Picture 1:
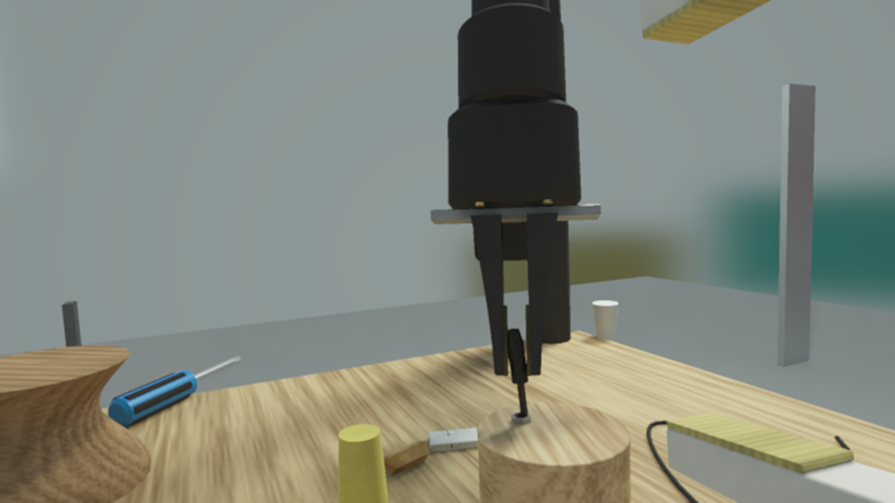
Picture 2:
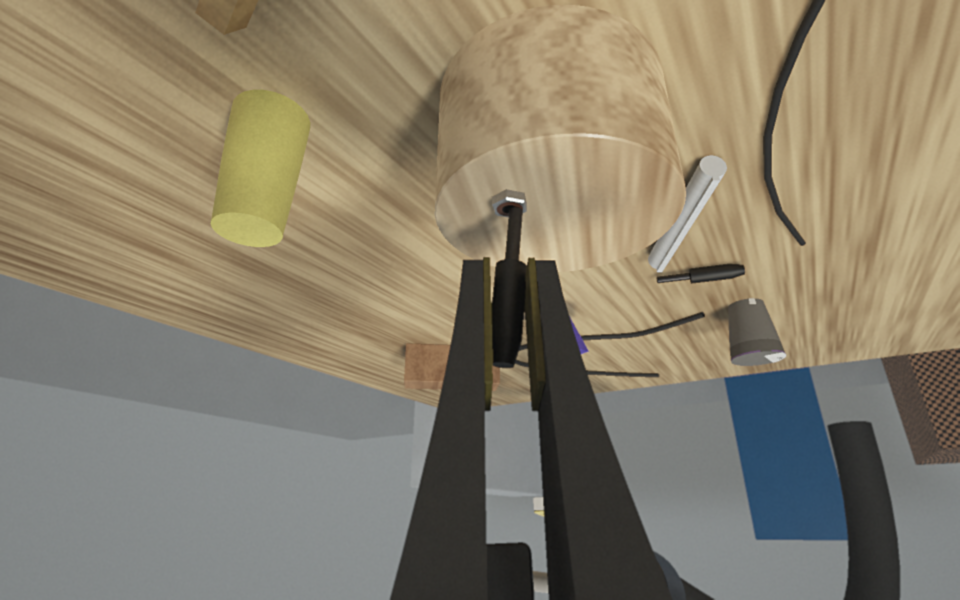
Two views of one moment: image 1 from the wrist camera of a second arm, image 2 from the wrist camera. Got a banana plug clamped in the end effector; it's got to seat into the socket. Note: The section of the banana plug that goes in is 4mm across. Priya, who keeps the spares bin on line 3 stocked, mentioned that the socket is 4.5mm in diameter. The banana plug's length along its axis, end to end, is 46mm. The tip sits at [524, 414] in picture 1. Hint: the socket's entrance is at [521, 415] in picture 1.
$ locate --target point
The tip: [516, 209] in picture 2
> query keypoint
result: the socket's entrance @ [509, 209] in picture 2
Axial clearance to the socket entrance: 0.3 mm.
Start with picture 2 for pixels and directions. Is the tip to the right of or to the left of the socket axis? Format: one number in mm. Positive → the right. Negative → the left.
+1.8

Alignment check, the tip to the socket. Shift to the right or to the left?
Left

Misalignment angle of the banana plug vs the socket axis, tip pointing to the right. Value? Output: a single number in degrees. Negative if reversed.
+6

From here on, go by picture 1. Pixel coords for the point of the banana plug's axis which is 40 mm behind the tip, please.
[515, 340]

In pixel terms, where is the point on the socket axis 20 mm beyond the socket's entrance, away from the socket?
[520, 378]

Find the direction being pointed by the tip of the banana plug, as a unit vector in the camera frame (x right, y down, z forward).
[0.14, 0.98, 0.11]

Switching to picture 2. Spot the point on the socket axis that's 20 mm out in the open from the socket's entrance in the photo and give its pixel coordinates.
[511, 272]

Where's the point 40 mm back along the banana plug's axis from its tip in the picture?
[504, 343]

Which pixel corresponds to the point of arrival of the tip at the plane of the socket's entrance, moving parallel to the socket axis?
[516, 208]

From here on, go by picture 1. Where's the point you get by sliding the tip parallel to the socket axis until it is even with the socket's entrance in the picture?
[524, 415]
